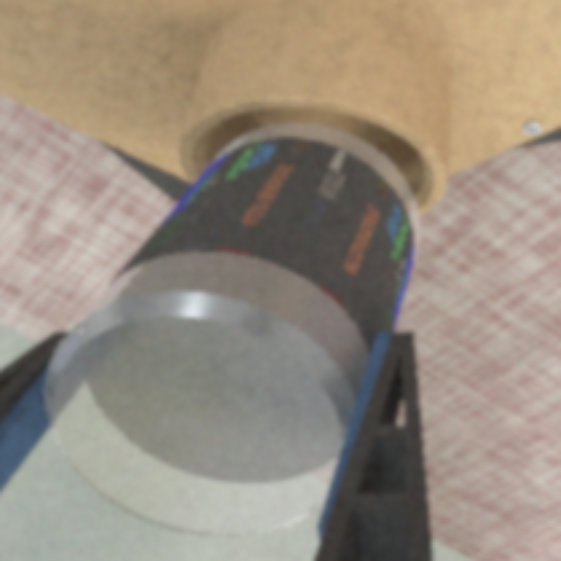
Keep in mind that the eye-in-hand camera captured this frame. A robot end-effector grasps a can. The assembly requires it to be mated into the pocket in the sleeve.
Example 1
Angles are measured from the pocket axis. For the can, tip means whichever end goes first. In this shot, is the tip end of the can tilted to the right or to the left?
It's tilted to the right.

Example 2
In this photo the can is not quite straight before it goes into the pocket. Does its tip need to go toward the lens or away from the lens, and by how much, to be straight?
Toward the lens, 29°

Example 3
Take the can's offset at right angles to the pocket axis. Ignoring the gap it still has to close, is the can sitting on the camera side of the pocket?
Yes
